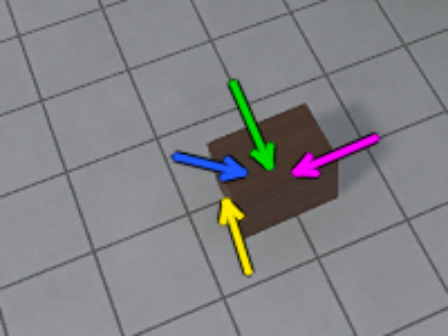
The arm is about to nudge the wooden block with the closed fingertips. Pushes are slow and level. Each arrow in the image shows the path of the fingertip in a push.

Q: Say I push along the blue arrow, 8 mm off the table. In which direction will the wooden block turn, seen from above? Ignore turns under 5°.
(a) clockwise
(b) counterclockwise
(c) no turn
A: b
